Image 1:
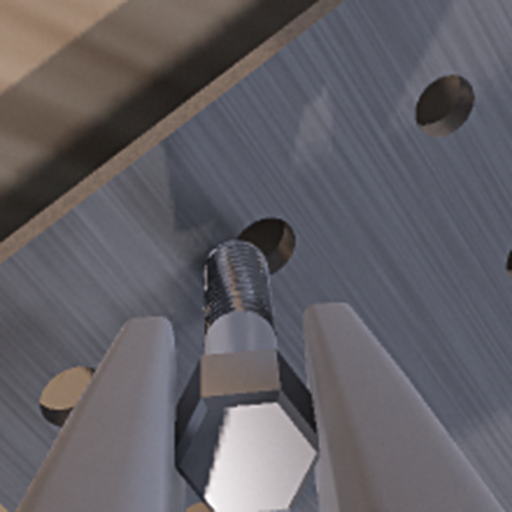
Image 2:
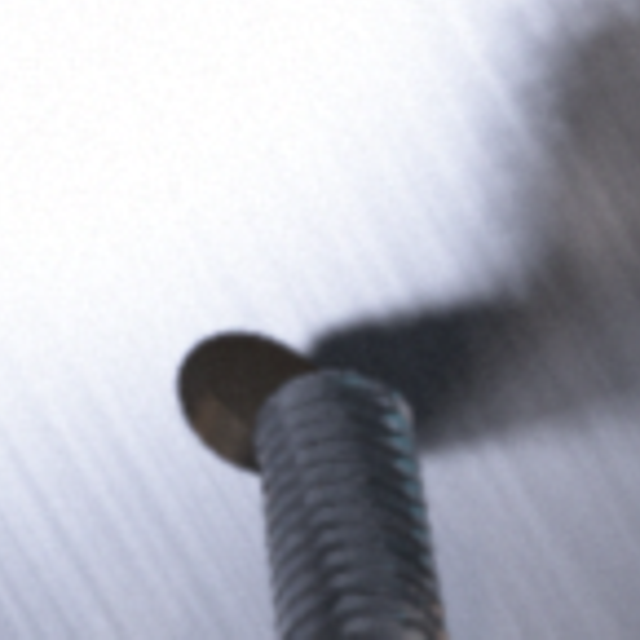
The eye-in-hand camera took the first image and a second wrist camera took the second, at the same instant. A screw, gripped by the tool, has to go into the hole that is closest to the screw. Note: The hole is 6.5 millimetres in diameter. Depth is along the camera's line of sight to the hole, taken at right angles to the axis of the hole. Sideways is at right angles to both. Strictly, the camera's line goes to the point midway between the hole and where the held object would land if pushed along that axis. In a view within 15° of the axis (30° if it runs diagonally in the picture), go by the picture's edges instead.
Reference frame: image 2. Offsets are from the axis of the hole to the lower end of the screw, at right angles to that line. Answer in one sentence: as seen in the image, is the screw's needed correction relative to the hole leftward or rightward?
Its needed correction is leftward.

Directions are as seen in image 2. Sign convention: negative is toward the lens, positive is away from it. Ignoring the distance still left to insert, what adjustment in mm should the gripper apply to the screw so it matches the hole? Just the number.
2

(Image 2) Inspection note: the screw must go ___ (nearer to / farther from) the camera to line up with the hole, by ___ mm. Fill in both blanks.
Farther from, 2 mm

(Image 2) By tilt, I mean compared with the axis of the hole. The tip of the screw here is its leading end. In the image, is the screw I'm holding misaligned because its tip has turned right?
No

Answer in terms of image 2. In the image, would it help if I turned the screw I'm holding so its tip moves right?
Yes
